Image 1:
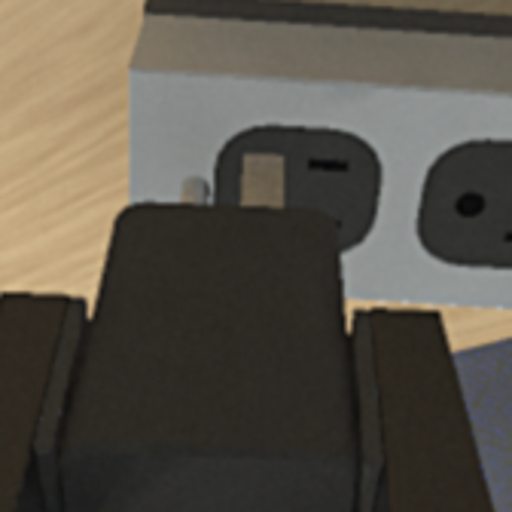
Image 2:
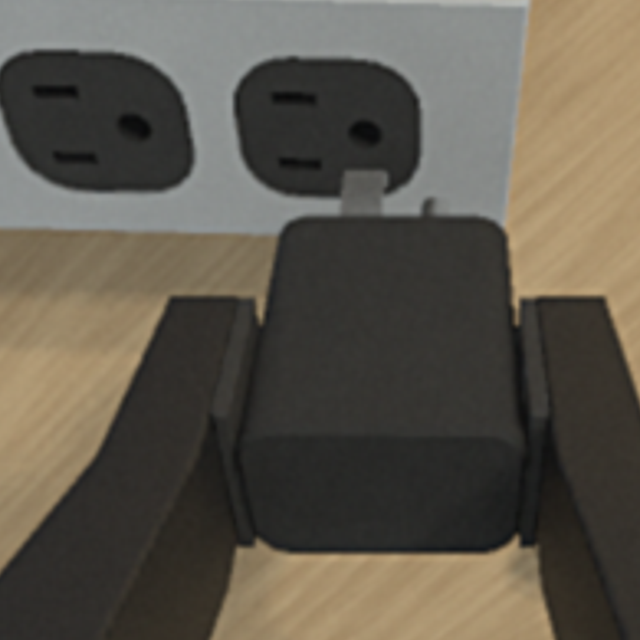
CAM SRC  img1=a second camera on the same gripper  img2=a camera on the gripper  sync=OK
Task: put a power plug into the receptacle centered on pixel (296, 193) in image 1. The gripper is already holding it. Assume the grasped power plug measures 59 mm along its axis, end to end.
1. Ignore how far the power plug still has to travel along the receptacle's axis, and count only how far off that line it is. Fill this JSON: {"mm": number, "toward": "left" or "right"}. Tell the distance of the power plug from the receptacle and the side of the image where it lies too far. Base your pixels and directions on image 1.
{"mm": 11.3, "toward": "left"}
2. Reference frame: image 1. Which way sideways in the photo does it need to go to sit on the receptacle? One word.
right
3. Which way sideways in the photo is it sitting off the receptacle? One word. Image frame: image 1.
left
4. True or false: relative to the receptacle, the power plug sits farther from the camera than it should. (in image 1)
False
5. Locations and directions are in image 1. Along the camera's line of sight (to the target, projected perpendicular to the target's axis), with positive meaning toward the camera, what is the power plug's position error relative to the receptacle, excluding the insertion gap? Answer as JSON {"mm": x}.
{"mm": 7.6}
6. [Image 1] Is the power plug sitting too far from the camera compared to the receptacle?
No
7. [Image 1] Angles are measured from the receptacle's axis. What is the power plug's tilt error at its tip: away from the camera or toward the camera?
The tip is off by 4.8° toward the camera.
